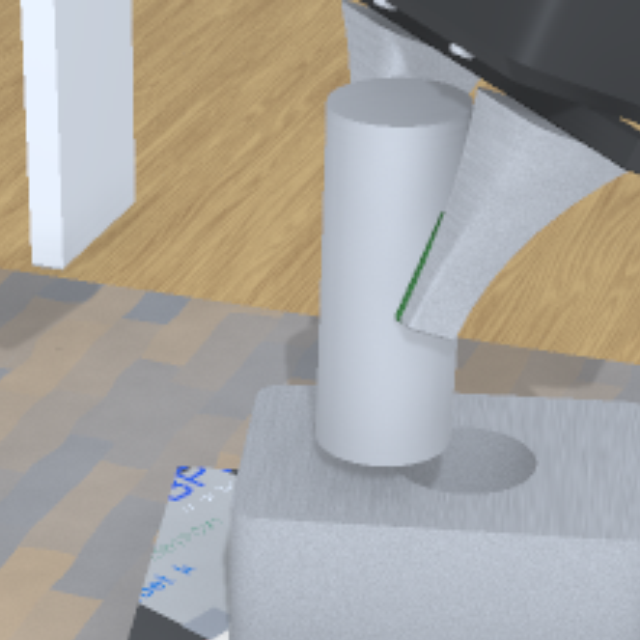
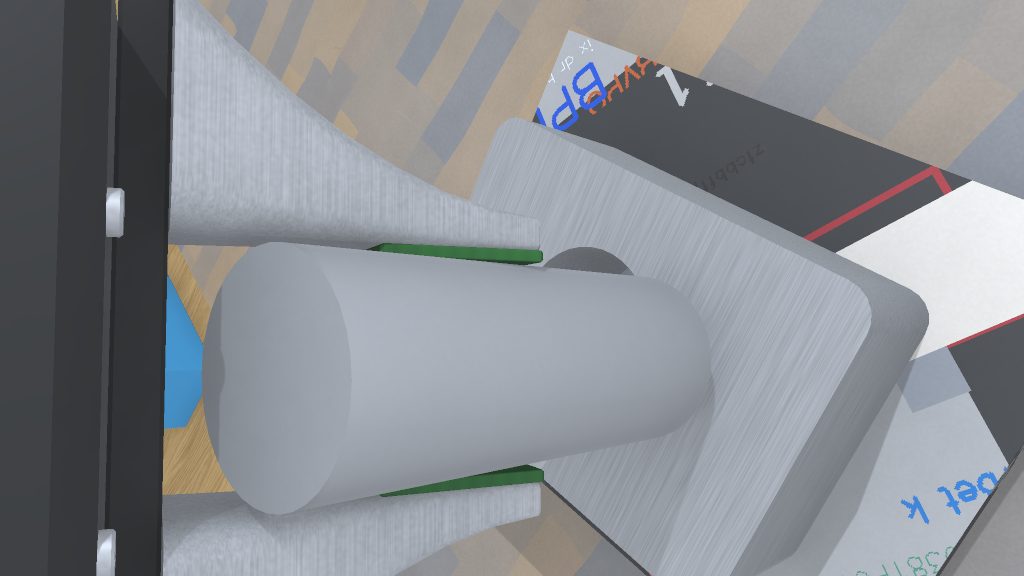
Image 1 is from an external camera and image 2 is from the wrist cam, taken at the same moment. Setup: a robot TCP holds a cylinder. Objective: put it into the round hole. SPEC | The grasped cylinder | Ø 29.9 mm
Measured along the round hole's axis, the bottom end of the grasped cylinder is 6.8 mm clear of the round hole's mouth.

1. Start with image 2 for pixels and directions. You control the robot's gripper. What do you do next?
Move the cylinder 6.6 mm toward the top of the picture and 17.3 mm further from the camera. Then push it straight in.
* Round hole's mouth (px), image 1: [464, 459]
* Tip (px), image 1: [382, 434]
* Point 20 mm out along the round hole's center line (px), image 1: [470, 378]
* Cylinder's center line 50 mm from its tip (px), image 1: [393, 222]
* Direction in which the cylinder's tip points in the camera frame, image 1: [0.03, 0.83, 0.56]
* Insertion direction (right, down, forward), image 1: [0.03, 0.83, 0.56]
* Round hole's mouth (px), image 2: [581, 324]
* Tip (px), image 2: [636, 357]
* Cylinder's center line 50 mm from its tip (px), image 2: [439, 367]
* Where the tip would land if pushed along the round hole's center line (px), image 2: [655, 356]
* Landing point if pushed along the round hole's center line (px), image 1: [381, 461]
